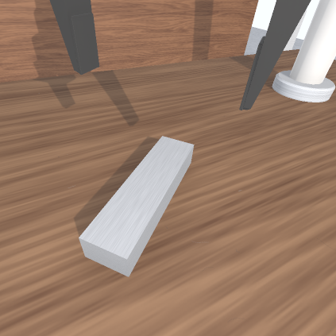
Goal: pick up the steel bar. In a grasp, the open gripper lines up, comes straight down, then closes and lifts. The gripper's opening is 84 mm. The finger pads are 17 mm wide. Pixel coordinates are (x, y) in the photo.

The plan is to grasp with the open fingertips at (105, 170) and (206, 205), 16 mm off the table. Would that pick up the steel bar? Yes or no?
Yes
